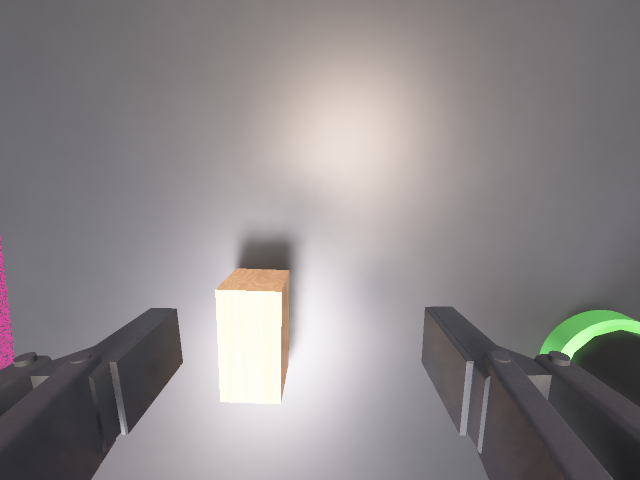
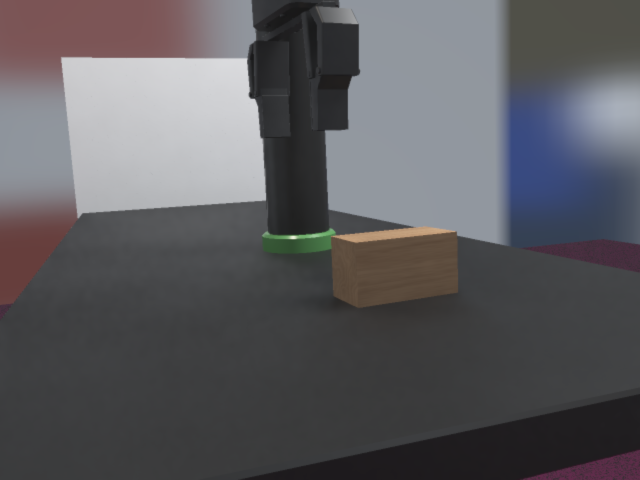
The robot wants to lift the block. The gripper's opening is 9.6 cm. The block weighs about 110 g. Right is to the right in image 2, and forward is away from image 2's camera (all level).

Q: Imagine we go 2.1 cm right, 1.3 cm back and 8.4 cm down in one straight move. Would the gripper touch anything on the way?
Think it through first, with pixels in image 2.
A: Path of the gripper's tip: [299, 134] to [331, 241]
Height above the table: 12.7 cm to 4.4 cm
Nothing is in the way.
Answer: No
